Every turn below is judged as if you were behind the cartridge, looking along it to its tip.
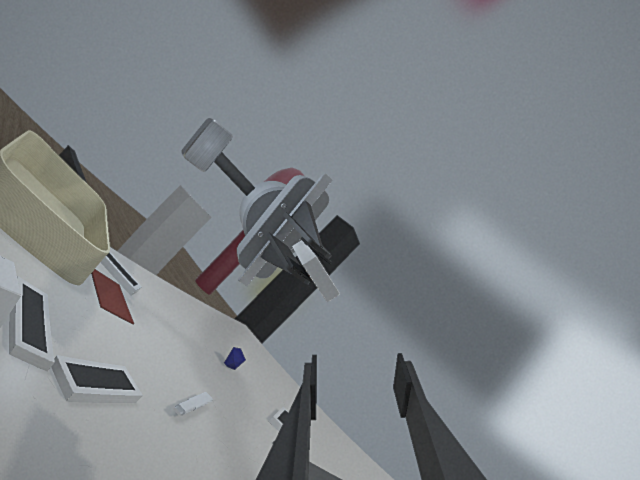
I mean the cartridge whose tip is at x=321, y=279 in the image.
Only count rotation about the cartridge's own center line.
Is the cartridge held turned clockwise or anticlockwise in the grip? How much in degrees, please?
19° anticlockwise

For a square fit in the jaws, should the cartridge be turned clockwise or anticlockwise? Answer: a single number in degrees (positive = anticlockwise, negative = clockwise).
-19
